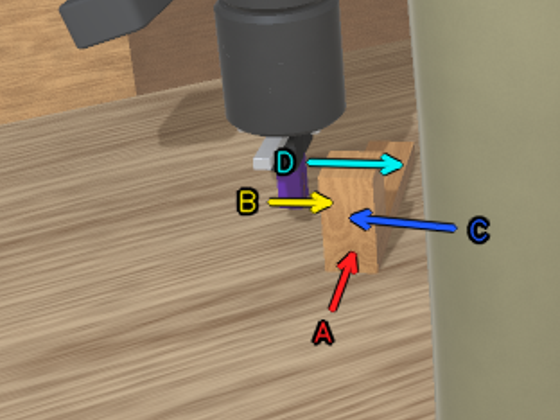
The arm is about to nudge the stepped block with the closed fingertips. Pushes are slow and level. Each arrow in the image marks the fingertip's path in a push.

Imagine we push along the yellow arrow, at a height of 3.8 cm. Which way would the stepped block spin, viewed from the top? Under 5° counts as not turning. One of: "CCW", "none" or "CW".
CCW
